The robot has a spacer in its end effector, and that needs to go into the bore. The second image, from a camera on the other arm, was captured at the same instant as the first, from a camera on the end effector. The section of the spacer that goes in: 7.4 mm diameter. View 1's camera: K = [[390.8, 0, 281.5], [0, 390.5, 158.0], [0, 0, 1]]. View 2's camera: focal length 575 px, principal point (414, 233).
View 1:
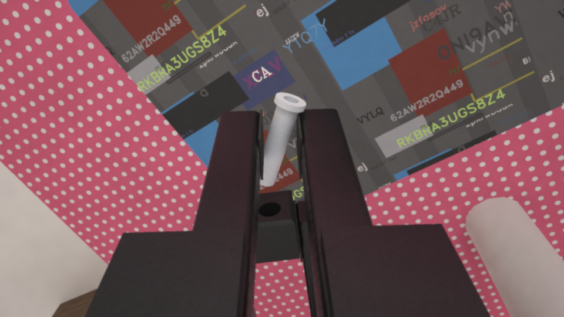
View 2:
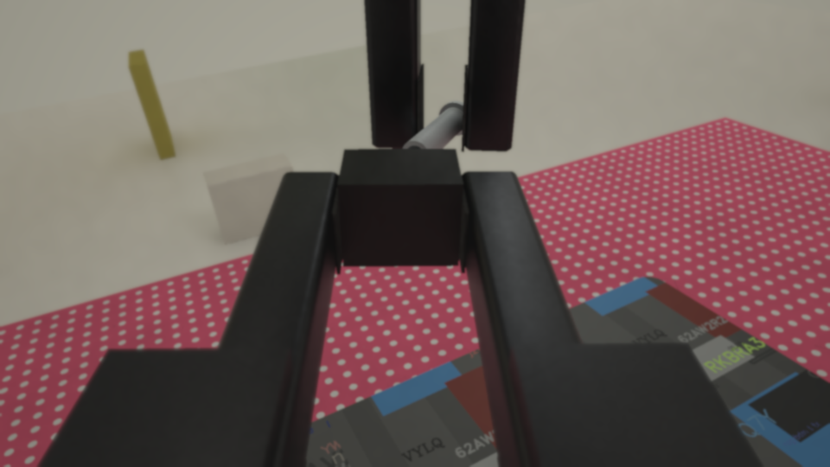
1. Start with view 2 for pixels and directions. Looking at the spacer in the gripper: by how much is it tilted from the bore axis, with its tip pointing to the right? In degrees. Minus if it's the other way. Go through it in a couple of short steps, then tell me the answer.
Tip at (415, 154)
30 mm back along its center line: (455, 118)
If it were straight, that would be at (412, 112)
The difference has a component of 42.0 px to the right
At about 3.4 px/mm, that's 42.0 / 3.4 = 12.4 mm
Its rear end leans asin(12.4 / 30) = 24° that way, so its tip points to the left
Answer: -24

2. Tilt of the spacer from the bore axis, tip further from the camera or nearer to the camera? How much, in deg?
nearer, 3°

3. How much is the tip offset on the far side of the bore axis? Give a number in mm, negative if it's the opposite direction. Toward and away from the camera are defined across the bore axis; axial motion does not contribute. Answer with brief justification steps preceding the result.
View 2: tip at (415, 154), bore at (416, 178)
View 1: tip at (264, 180), bore at (269, 209)
Let g be the gap along the axis, d the offset away from view 2's camera, and s the offset to the right in view 2
s ≈ 0.0 mm
In view 2 it looks 6.0 mm out along the axis: 0.45 g - 0.89 d = 6.0
In view 1 it looks 10.3 mm out along the axis: 0.79 g + 0.61 d - 0.11 s = 10.3
Solving: g = 13.1 mm, d = -0.1 mm
Answer: -0.1
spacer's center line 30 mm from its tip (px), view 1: (290, 102)
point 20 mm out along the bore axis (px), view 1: (261, 163)
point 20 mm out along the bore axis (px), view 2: (414, 144)
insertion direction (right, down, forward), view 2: [0.02, 0.53, -0.85]
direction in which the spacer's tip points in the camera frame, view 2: [-0.39, 0.46, -0.80]
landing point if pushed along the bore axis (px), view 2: (416, 178)
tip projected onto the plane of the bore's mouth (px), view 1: (269, 209)
